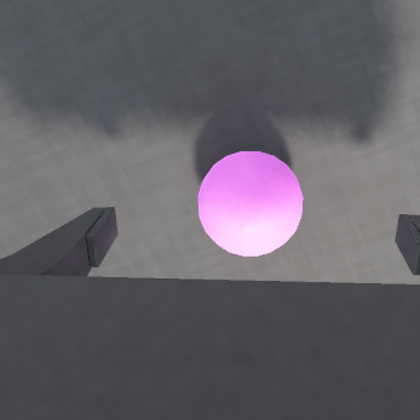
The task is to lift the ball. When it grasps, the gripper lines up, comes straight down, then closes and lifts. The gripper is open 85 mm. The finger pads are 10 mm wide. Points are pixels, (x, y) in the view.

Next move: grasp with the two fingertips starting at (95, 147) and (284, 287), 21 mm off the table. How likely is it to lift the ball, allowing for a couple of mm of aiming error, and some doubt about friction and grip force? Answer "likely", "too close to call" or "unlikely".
unlikely
